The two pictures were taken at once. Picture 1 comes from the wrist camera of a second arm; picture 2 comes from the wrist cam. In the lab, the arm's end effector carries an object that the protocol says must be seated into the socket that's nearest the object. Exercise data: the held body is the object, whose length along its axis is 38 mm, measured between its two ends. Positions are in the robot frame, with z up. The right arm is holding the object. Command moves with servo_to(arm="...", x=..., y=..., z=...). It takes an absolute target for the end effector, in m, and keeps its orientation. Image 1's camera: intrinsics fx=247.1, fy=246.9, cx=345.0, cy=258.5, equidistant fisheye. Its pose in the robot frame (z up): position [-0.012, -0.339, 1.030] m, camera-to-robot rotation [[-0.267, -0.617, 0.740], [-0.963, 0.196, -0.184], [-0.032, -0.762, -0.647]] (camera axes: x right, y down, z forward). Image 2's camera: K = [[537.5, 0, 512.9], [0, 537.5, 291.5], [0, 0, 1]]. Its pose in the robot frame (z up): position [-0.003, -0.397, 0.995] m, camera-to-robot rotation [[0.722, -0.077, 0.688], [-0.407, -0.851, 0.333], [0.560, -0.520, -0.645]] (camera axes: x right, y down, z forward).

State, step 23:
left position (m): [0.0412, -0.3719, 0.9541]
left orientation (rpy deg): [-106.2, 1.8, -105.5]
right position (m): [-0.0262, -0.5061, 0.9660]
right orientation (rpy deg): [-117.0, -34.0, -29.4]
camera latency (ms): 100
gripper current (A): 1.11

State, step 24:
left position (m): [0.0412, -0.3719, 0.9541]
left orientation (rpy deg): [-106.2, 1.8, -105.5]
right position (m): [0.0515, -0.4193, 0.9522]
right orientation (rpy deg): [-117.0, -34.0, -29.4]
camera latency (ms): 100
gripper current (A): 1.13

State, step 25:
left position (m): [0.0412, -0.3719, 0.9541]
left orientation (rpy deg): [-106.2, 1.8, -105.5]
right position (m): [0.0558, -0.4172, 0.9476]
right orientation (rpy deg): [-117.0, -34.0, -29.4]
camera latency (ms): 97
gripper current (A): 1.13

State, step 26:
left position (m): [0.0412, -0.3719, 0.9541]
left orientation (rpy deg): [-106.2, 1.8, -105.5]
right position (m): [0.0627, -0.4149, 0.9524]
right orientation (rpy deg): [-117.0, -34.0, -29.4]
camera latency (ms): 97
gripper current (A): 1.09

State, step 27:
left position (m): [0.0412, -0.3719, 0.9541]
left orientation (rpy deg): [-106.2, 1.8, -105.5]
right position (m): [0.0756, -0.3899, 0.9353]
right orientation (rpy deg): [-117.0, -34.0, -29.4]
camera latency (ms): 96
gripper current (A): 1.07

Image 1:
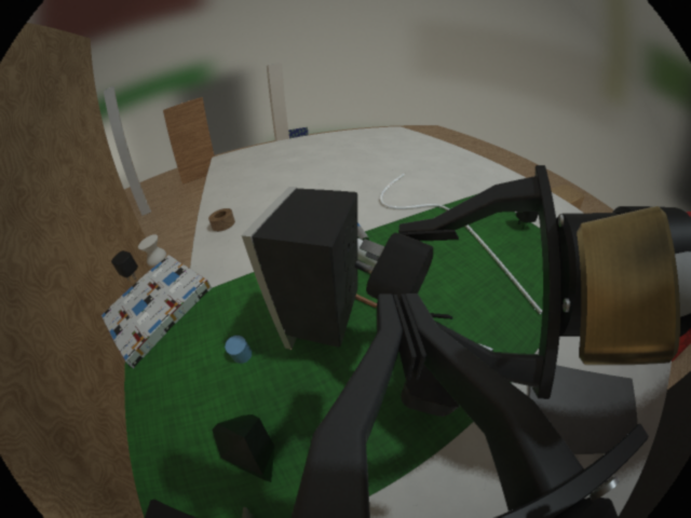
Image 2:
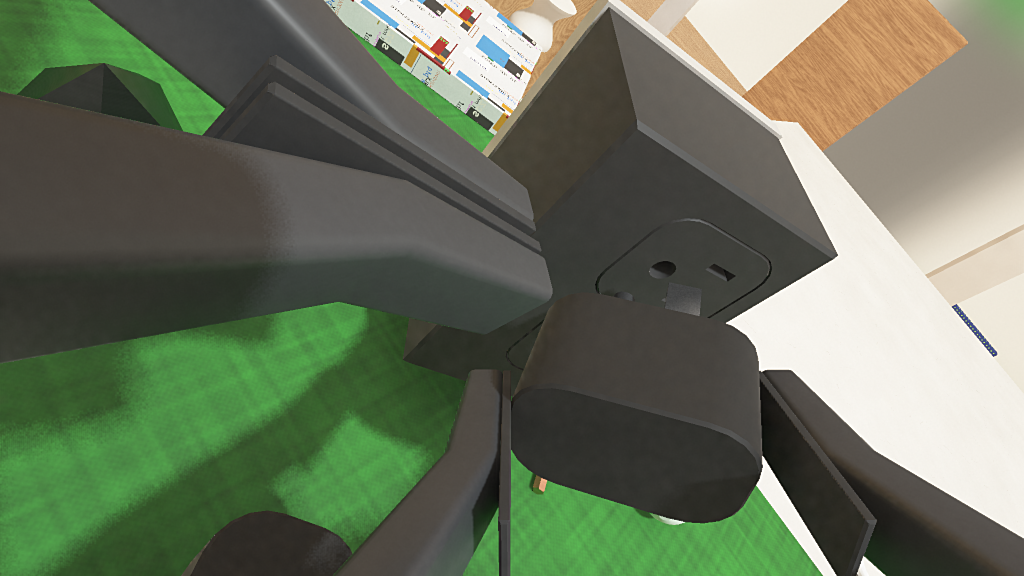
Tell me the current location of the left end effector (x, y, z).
[0.0412, -0.3719, 0.9541]
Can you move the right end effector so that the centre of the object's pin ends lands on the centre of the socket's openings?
servo_to(arm="right", x=0.0853, y=-0.3867, z=0.9390)
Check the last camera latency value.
96 ms
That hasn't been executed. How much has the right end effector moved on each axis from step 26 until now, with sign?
[0.0129, 0.0250, -0.0171]
